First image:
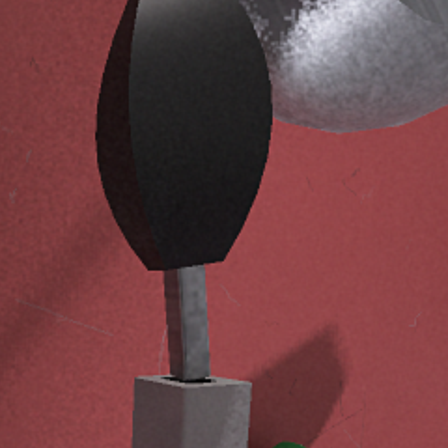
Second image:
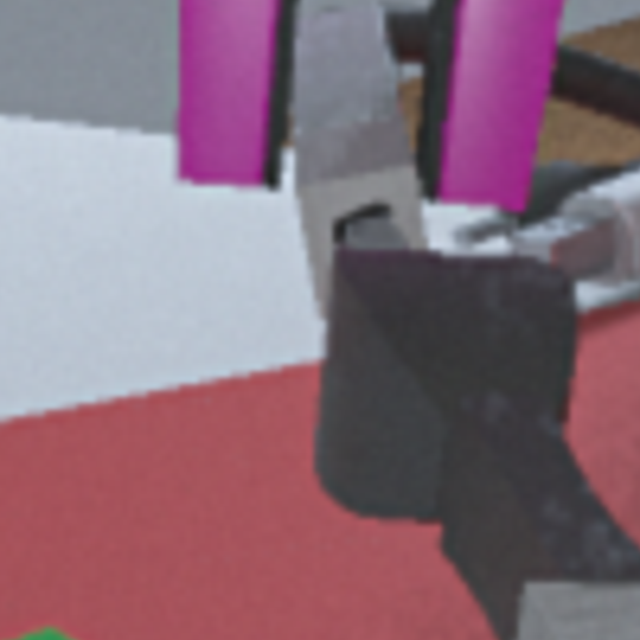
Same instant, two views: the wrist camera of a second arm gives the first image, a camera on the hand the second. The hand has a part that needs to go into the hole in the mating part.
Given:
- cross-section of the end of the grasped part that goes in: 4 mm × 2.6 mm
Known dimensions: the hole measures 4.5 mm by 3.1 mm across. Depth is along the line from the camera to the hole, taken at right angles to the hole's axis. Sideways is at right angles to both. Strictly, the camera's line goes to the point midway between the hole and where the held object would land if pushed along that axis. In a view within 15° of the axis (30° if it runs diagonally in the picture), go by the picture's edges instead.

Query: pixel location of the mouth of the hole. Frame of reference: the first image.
[190, 379]

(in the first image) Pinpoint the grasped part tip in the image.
[191, 376]

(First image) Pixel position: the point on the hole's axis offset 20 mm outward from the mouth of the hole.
[202, 144]

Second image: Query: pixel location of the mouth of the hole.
[366, 245]

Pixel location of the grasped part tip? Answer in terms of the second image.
[365, 247]

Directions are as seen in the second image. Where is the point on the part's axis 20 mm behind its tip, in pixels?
[436, 373]

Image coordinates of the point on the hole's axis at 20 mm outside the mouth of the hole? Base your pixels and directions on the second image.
[385, 378]

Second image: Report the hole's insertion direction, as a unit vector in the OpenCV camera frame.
[0.13, -0.37, 0.92]

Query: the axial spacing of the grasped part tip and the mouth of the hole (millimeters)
0 mm

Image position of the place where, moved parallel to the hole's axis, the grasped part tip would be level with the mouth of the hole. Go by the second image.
[365, 245]

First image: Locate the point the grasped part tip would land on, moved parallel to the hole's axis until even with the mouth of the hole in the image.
[190, 379]

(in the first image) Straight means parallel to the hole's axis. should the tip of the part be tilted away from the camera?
no

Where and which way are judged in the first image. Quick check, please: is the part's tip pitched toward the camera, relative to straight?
No

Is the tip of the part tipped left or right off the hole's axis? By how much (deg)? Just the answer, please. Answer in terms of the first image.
right, 5.9°

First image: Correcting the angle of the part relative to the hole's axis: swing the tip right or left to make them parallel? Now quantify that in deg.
left, 5.9°

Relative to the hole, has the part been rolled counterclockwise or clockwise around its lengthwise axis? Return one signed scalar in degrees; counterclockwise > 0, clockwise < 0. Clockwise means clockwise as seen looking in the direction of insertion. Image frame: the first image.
-15.3
